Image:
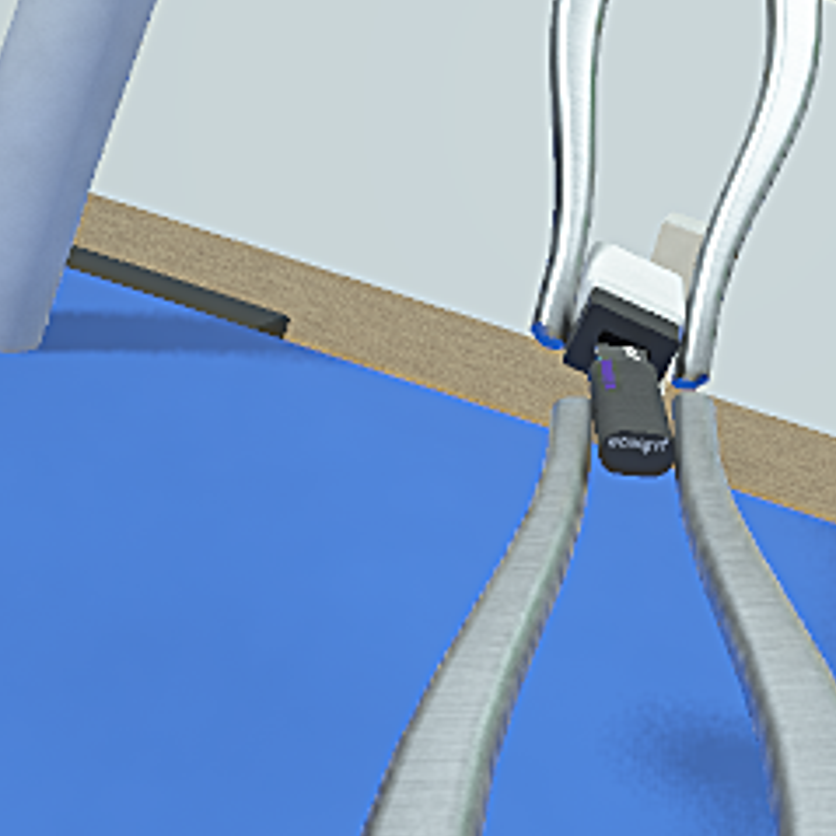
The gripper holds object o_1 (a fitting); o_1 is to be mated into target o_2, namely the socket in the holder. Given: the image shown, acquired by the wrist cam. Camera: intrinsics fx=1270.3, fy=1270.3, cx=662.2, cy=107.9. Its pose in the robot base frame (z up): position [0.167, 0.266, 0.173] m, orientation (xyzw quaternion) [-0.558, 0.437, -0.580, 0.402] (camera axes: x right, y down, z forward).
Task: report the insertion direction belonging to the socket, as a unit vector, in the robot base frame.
[0.99, 0.00, 0.16]
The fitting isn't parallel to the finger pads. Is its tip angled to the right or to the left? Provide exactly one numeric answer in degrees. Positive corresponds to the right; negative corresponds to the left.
-6
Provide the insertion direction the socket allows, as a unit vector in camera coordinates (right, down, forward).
[-0.01, -0.17, 0.98]
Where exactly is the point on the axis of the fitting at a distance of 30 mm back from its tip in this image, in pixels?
(634, 437)
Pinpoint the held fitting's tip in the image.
(618, 356)
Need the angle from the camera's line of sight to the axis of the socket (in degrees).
21°
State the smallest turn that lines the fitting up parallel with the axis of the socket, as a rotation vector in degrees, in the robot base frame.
[1, 2, -7]
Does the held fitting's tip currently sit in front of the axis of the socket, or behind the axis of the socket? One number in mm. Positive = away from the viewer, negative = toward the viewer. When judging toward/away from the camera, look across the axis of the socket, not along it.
0
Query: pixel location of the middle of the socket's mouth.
(621, 352)
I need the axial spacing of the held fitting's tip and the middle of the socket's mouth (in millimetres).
3 mm
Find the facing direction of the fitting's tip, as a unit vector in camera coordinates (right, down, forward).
[-0.12, -0.24, 0.96]
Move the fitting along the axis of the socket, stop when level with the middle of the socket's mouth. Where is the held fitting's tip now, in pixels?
(619, 350)
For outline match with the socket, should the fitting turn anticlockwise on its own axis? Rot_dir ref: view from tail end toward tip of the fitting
No
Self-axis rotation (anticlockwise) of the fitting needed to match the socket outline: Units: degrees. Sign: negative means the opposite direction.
-16
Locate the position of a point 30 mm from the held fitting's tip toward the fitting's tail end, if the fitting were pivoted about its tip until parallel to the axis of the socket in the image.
(613, 425)
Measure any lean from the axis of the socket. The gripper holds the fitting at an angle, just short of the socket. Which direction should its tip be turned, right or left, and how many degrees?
Right, 7 degrees
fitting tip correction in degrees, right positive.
7
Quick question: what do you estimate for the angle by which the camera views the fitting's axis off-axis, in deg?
26°
